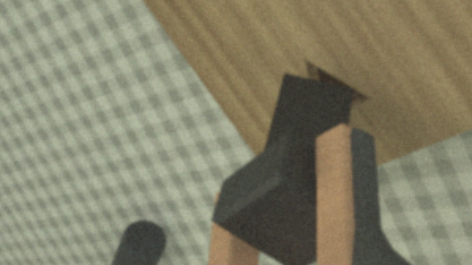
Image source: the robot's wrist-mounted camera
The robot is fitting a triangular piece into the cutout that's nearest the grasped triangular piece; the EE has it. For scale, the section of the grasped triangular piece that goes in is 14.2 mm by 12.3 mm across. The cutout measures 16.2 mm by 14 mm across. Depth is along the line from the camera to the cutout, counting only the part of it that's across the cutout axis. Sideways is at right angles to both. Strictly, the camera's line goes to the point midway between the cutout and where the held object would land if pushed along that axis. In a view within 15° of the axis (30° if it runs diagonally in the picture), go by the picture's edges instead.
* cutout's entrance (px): (330, 95)
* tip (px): (315, 95)
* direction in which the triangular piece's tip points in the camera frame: [0.17, -0.65, 0.74]
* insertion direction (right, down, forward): [0.48, -0.43, 0.76]
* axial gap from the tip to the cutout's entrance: 0.50 cm
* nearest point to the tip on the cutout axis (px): (319, 106)
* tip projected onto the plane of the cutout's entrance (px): (325, 84)
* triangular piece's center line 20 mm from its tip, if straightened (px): (265, 146)
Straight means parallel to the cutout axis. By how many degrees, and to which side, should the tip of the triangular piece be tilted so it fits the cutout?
22° to the right
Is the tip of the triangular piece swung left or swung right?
It's swung left.
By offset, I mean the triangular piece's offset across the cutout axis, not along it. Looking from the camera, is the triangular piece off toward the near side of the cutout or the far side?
Near side
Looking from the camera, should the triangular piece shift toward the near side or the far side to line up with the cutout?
Far side
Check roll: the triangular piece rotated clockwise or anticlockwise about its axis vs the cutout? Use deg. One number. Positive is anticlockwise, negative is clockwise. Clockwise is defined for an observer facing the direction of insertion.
6
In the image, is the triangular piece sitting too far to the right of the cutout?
No
